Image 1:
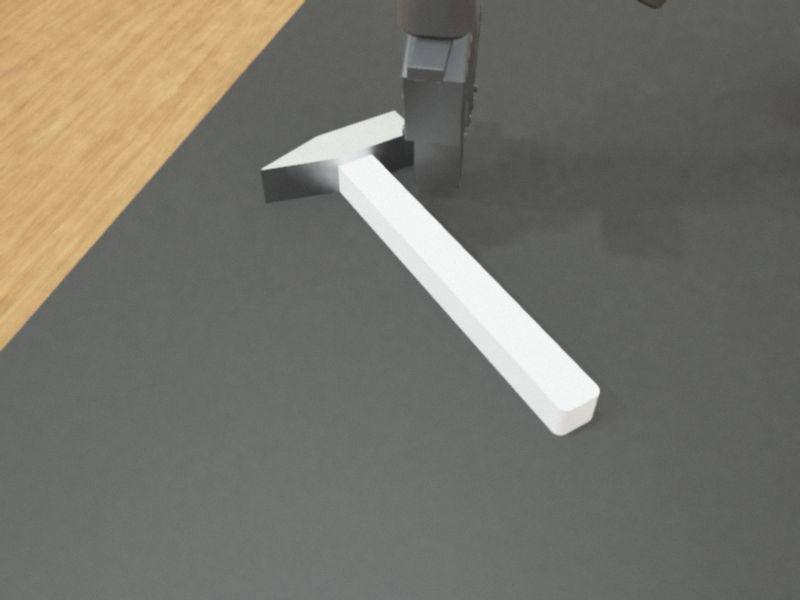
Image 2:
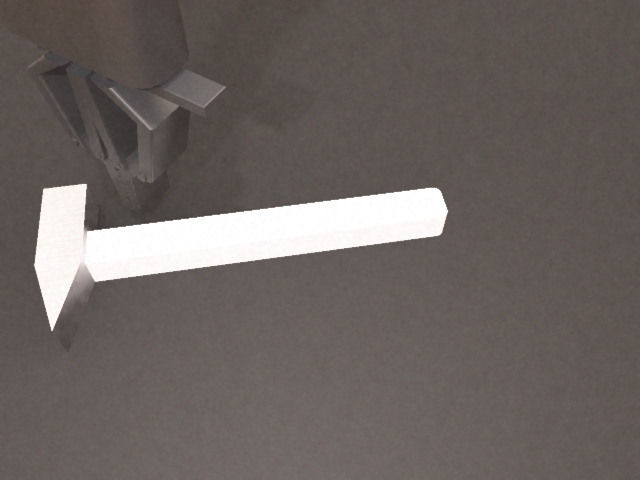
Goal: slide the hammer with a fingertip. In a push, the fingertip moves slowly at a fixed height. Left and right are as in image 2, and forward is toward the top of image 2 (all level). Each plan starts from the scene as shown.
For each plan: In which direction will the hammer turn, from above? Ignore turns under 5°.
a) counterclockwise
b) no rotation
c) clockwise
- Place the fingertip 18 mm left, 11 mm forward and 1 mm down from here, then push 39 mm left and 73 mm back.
a
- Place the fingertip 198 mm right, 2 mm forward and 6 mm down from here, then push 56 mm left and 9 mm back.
b
